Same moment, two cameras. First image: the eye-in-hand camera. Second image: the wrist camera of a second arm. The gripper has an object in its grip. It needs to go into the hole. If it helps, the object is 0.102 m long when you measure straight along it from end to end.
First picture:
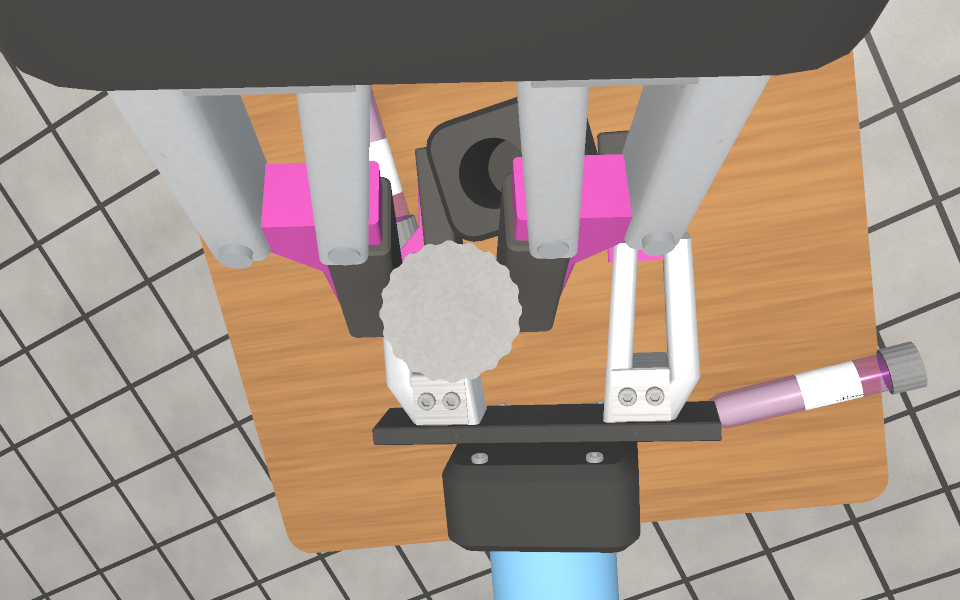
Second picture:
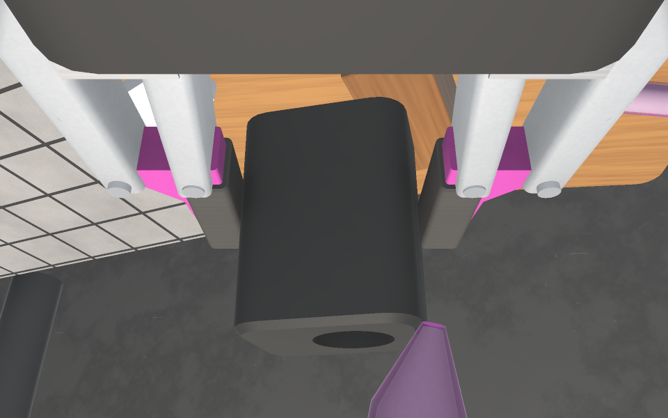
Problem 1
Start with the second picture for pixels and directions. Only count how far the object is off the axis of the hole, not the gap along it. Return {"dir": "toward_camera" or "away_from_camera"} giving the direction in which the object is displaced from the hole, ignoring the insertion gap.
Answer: {"dir": "toward_camera"}
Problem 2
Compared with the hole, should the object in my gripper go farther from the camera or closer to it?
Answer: It should go farther from the camera.
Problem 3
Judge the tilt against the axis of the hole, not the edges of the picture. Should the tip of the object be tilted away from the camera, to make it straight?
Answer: Yes
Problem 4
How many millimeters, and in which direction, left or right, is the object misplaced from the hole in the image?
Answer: 16.1 mm, right
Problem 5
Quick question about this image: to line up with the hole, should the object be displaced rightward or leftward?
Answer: It should be displaced leftward.
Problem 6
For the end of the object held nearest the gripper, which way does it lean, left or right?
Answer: left
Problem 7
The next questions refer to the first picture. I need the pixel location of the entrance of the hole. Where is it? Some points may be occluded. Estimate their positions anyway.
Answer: (493, 173)
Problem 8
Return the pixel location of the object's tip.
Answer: (450, 281)
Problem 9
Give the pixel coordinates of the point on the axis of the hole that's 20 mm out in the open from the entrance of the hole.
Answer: (479, 177)
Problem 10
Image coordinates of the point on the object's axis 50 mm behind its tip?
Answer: (450, 292)
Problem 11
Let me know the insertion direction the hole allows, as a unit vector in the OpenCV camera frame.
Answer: [0.18, -0.19, 0.96]
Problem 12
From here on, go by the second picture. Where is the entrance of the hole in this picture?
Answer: (353, 340)
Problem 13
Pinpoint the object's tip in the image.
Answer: (433, 324)
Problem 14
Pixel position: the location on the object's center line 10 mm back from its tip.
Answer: (424, 381)
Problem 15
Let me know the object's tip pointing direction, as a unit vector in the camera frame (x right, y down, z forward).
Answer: [0.22, -0.93, 0.31]
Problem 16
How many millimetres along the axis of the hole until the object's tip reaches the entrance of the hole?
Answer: 3.1 mm
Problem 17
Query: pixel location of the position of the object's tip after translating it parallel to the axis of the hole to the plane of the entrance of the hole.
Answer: (432, 307)
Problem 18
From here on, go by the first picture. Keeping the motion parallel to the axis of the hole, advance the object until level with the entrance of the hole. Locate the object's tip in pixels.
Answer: (452, 279)
